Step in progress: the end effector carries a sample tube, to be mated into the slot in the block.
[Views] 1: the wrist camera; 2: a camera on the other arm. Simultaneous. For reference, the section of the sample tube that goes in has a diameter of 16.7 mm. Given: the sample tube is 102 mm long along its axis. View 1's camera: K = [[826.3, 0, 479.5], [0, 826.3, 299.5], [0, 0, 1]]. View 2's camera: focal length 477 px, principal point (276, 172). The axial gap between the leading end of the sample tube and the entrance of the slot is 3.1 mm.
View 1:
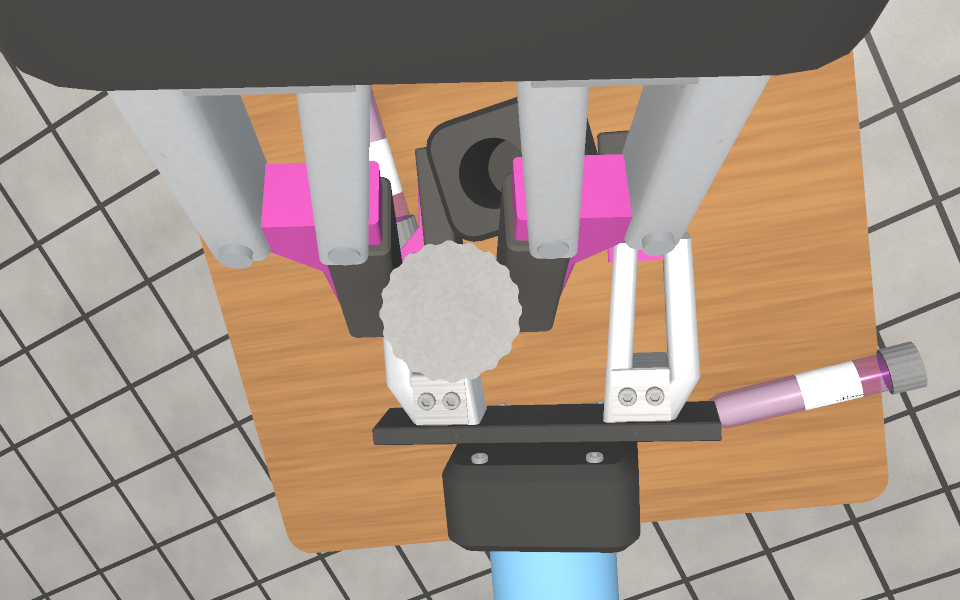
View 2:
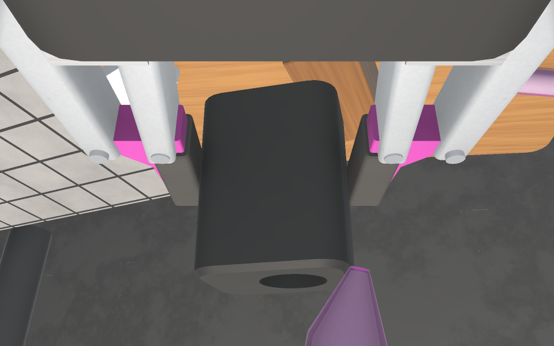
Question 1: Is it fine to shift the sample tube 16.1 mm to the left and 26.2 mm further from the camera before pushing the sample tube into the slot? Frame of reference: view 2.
No. Tilt the sample tube's rear end 13.7° to the right and 5.1° nearer to the camera, pivoting on its tip. Then make that move, and push it straight in.
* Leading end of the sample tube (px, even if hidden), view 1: (450, 281)
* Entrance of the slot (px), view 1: (493, 173)
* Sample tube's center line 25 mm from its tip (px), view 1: (450, 286)
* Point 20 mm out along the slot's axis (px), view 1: (479, 177)
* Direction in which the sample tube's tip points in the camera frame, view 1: [-0.04, -0.07, 1.00]
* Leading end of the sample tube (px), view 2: (359, 268)
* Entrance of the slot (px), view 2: (293, 281)
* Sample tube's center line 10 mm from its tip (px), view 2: (351, 315)
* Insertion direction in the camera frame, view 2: [-0.01, -0.91, 0.42]
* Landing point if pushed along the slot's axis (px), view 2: (358, 254)
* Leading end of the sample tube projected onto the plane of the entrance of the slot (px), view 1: (452, 279)
